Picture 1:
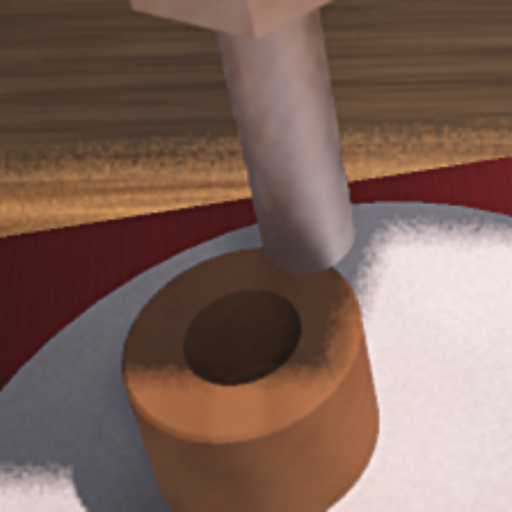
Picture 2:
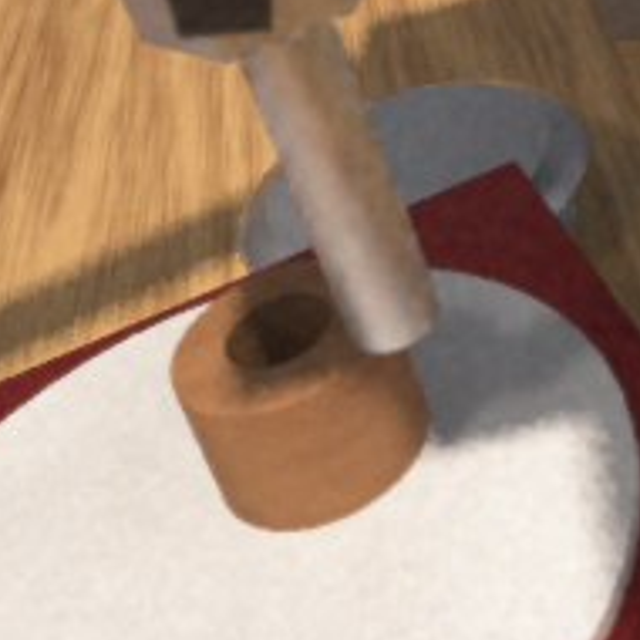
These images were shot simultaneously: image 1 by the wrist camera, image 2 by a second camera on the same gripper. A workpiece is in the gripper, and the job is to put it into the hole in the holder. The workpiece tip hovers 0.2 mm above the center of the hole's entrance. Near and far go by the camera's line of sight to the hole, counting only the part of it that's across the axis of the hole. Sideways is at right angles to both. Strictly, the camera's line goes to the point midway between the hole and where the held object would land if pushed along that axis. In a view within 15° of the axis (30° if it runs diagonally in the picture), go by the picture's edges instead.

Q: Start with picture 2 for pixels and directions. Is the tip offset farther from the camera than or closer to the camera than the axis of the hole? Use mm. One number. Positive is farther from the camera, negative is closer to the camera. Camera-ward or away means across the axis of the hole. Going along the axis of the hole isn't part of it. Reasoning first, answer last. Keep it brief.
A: Picture 2: tip at (395, 318), hole at (278, 329)
Picture 1: tip at (309, 237), hole at (242, 336)
Let g be the gap along the axis, d the offset away from picture 2's camera, and s the offset to the right in picture 2
s ≈ 10.5 mm
In picture 2 it looks -3.7 mm out along the axis: 0.82 g + 0.57 d - 0.02 s = -3.7
In picture 1 it looks 8.4 mm across the axis (right is positive): -0.98 d + 0.2 s = 8.4
Solving: g = 0.2 mm, d = -6.4 mm
=> -6.4
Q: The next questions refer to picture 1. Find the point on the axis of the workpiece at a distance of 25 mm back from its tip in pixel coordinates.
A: (273, 52)
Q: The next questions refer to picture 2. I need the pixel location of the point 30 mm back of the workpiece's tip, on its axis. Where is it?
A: (293, 56)
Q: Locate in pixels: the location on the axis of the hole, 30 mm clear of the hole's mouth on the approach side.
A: (172, 70)
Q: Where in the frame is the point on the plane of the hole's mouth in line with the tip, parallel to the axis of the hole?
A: (396, 320)
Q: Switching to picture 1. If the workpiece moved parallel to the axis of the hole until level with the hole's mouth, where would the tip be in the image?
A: (309, 239)
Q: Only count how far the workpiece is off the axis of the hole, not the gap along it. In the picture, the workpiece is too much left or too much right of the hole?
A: Too much right
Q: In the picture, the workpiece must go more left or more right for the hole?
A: More left
